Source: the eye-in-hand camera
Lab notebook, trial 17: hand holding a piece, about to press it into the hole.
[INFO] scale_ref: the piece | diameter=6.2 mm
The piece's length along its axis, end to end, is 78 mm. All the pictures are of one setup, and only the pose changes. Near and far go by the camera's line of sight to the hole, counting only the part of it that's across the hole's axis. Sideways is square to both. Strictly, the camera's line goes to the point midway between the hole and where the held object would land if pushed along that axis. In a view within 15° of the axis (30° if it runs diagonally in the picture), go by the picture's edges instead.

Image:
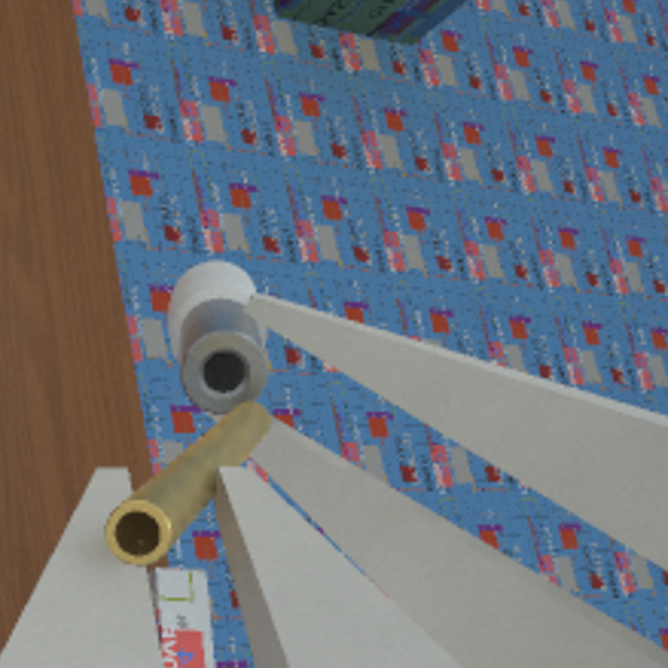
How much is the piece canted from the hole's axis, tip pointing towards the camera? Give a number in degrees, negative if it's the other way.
-12
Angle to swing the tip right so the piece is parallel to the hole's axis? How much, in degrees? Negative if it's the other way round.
-9
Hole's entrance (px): (224,373)
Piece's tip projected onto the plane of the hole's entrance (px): (246,406)

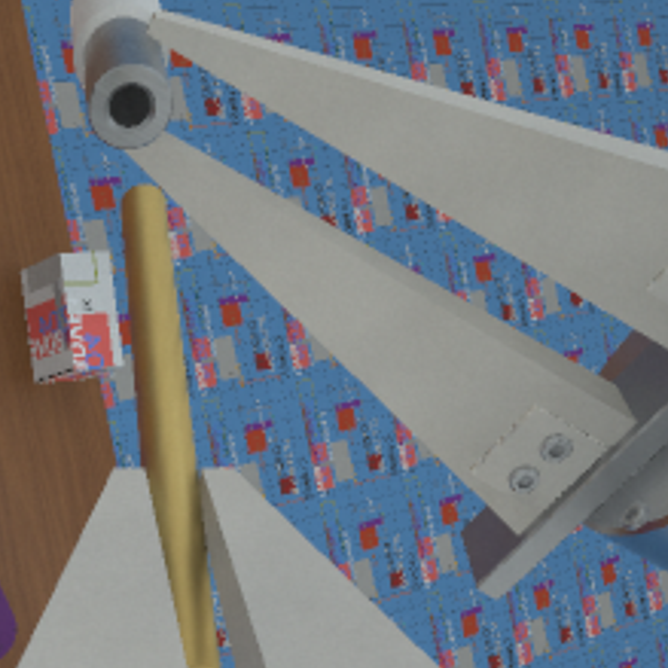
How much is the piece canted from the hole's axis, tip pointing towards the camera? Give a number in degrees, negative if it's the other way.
11
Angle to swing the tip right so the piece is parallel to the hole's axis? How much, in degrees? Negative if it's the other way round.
-2
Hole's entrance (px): (130,108)
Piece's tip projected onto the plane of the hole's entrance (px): (129,121)

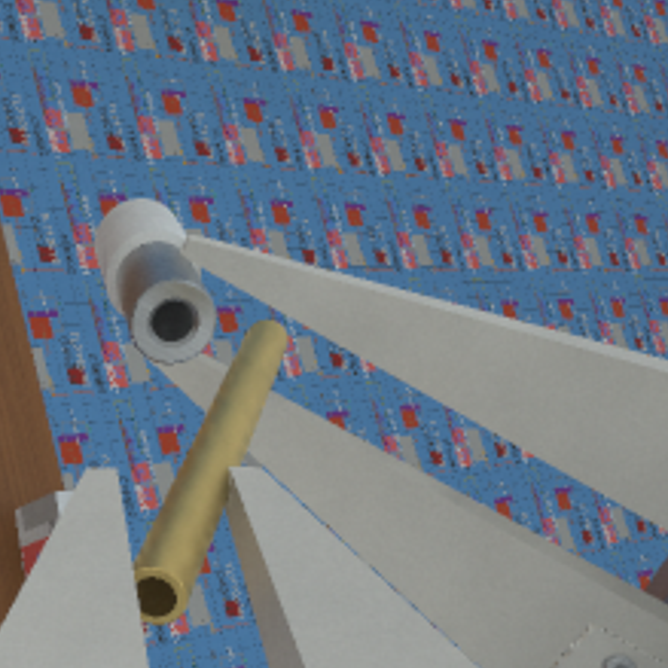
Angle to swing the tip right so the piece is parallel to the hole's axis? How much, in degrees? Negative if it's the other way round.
-16
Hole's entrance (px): (173,323)
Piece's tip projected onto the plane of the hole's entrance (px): (253,320)

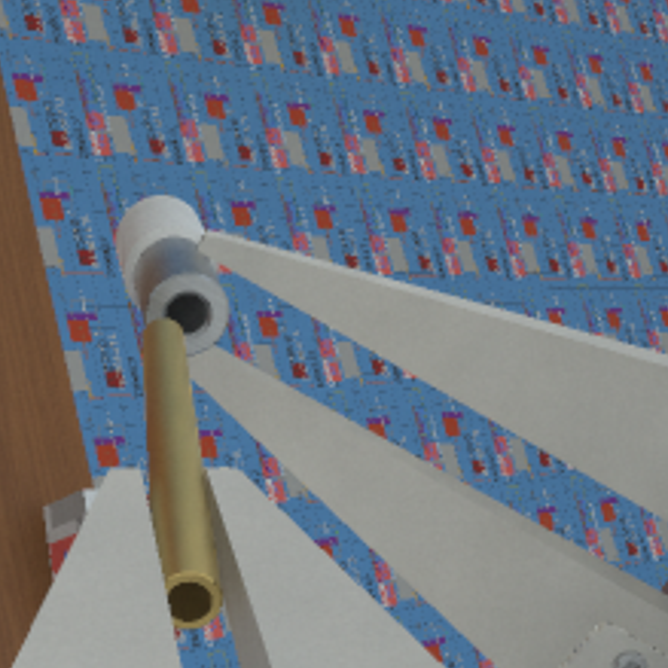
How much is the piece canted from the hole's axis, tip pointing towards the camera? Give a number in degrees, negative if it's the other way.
-1
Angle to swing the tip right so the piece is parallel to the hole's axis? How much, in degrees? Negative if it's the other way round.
-3
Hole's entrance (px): (186,315)
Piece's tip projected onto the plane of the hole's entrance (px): (155,315)

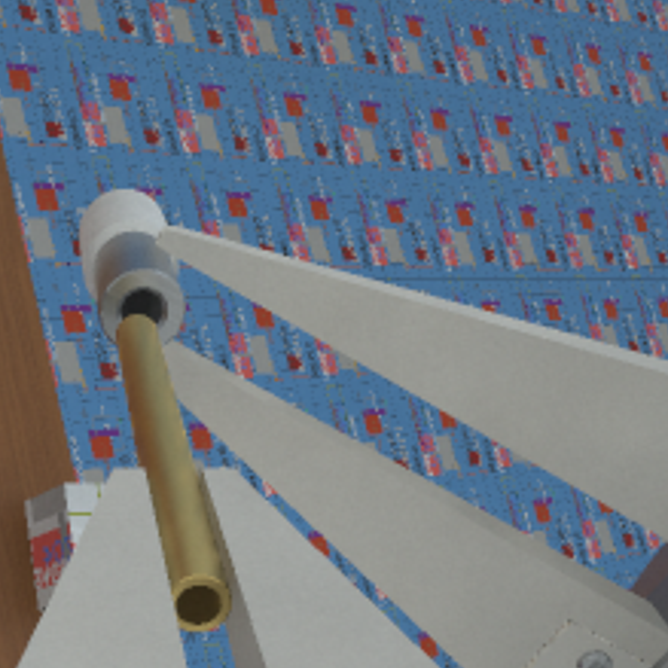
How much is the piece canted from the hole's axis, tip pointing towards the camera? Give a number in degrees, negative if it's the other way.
0
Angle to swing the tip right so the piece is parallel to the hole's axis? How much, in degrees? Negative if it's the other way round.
0
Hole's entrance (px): (142,312)
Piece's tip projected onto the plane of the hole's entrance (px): (132,317)

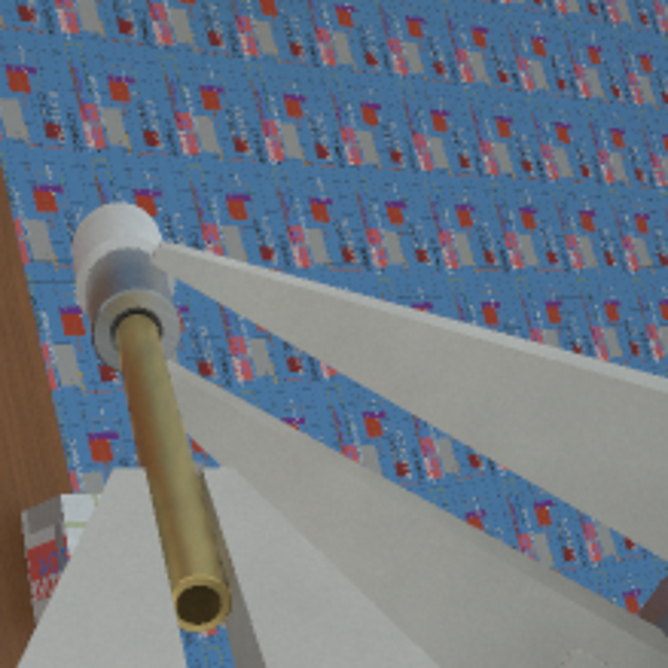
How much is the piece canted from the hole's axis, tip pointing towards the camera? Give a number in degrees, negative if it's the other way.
0
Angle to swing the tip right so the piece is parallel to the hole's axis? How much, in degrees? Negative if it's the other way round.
0
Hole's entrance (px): (136,333)
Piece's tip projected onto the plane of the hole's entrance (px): (136,333)

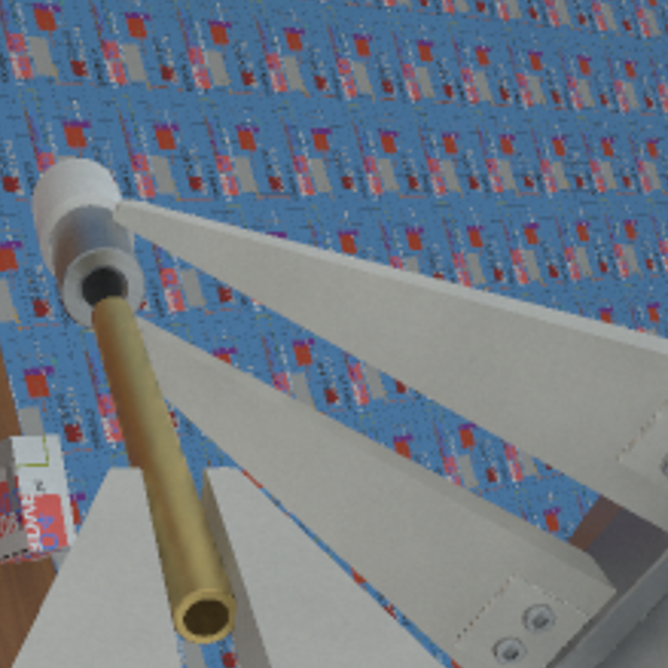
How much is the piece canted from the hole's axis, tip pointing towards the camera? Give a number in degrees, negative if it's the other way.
0
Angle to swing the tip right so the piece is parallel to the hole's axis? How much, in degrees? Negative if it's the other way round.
0
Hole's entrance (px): (102,290)
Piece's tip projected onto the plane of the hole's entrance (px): (103,290)

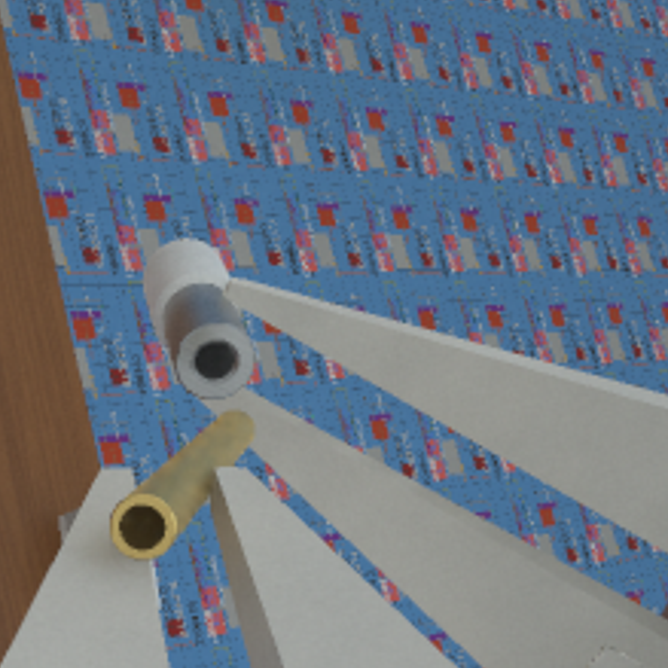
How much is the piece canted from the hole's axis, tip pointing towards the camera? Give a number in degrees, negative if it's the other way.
-20
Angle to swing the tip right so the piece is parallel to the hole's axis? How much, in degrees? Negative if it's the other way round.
-8
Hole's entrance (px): (215,362)
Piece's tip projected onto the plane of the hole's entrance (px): (214,376)
